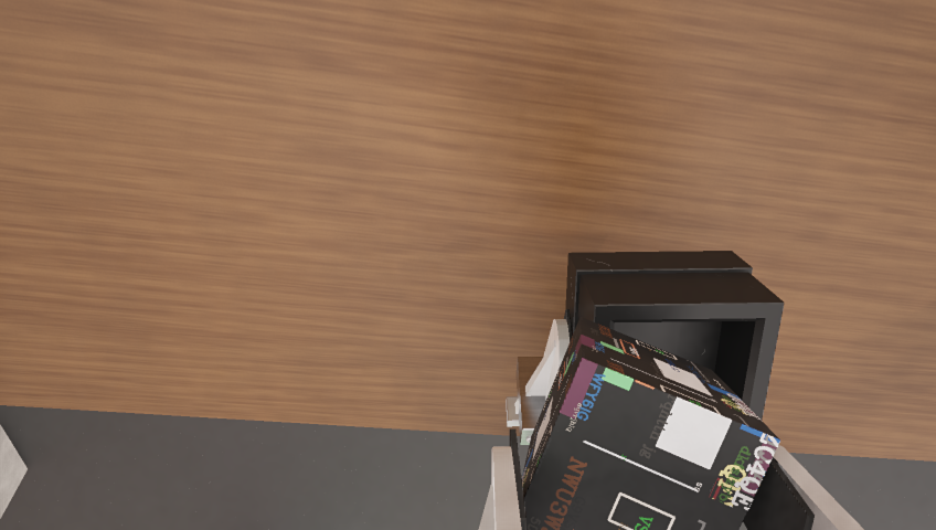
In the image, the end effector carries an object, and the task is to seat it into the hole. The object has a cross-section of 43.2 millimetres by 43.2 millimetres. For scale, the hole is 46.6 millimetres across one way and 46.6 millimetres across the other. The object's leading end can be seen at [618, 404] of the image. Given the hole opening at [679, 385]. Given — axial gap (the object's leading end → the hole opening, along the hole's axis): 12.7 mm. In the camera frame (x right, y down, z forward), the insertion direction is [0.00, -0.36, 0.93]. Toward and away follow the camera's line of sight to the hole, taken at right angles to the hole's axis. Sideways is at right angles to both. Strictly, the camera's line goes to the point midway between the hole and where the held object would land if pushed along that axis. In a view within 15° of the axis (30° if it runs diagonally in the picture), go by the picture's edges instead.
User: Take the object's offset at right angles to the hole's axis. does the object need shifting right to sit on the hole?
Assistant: yes
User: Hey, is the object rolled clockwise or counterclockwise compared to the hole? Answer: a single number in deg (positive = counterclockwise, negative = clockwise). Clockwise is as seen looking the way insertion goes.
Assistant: -20
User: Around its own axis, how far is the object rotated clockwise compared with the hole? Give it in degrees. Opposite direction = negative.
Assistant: 20
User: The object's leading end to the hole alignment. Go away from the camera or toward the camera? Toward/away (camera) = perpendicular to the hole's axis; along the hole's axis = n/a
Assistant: away
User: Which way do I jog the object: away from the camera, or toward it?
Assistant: away
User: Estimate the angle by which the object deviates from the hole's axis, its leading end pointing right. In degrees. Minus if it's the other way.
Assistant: 1
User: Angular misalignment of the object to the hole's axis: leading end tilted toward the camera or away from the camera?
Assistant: away
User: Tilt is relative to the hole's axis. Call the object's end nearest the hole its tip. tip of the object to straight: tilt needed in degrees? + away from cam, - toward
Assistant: -20°
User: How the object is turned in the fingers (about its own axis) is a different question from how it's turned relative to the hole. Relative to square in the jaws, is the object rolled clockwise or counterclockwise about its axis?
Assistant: clockwise
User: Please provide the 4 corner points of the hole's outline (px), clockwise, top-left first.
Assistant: [615, 325], [758, 323], [737, 441], [606, 443]
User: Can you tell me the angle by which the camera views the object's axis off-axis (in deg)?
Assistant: 16
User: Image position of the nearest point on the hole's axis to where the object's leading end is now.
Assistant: [692, 407]
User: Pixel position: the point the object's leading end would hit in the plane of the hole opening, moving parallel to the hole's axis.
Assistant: [609, 382]
